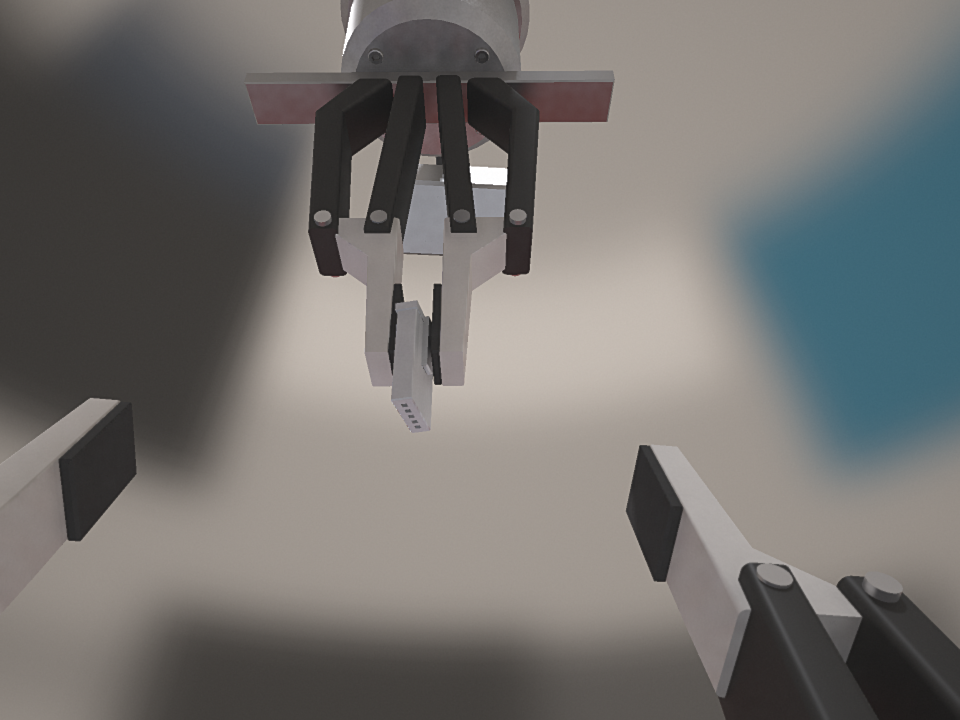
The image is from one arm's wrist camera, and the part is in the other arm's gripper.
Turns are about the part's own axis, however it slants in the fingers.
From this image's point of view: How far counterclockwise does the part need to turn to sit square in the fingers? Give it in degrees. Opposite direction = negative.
-13
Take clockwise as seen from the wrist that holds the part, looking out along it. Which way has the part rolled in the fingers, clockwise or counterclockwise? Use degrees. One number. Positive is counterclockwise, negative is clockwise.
-13
